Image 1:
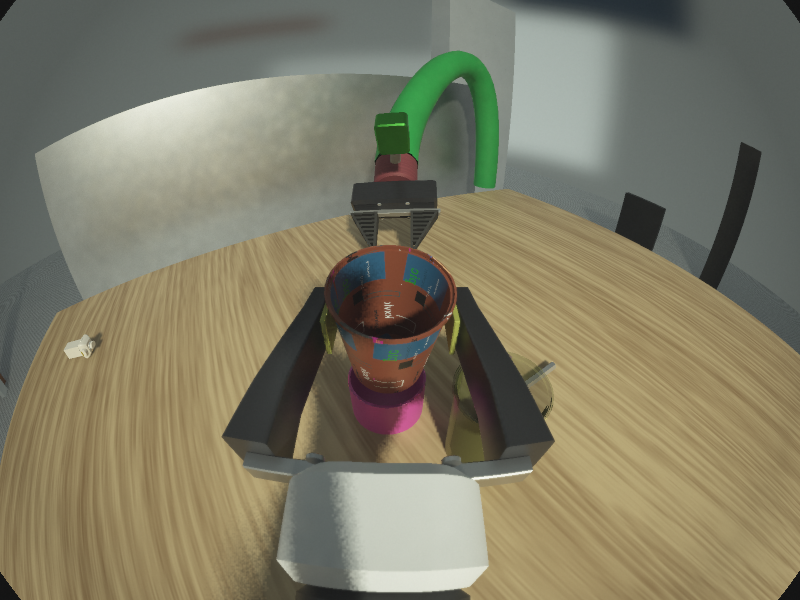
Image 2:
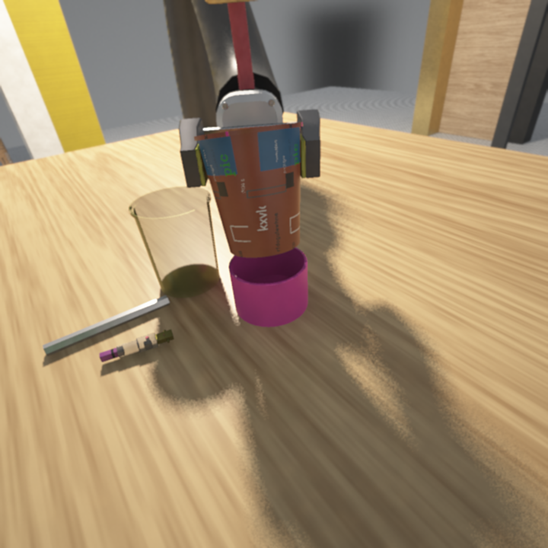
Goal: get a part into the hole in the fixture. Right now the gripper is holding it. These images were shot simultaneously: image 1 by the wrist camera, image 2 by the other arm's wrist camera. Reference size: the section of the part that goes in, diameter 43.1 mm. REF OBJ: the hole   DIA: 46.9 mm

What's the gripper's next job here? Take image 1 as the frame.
Swing the part's top 13° away from the viewer, pivoting on its tip. Then push it straight in.
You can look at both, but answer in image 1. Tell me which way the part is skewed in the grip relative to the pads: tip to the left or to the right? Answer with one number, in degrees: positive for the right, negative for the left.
-3
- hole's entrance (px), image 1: (386, 375)
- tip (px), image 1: (387, 361)
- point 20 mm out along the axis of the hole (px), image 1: (386, 354)
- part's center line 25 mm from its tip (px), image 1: (388, 338)
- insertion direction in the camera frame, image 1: [-0.01, 0.82, 0.57]
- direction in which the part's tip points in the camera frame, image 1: [-0.05, 0.67, 0.74]
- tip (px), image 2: (264, 245)
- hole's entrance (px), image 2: (267, 261)
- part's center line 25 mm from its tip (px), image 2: (259, 204)
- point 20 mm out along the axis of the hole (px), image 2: (264, 233)
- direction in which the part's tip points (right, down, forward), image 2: [0.12, 0.92, 0.37]
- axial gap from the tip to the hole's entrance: 12.6 mm
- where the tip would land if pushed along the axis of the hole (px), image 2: (266, 262)
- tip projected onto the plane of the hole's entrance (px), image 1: (388, 374)
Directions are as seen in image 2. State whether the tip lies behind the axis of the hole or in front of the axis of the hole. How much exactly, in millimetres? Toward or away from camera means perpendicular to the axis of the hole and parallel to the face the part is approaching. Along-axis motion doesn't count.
0.7 mm in front
